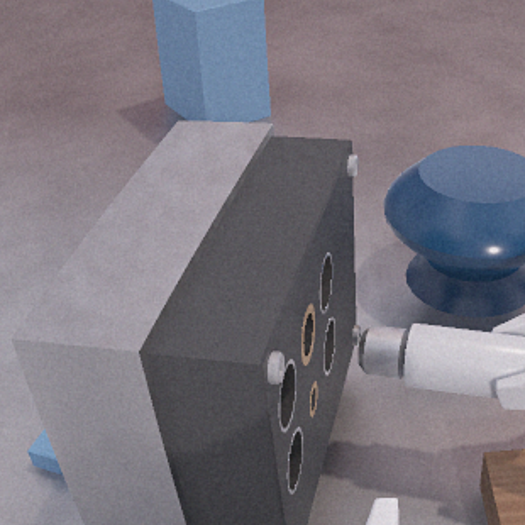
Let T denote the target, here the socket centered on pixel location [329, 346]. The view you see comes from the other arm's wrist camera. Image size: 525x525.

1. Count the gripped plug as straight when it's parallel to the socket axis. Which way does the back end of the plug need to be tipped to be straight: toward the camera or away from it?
The back end needs to be tipped away from the camera.

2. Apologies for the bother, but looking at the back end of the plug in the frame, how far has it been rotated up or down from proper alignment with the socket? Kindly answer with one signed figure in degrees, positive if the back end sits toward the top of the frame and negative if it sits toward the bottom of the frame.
-2°
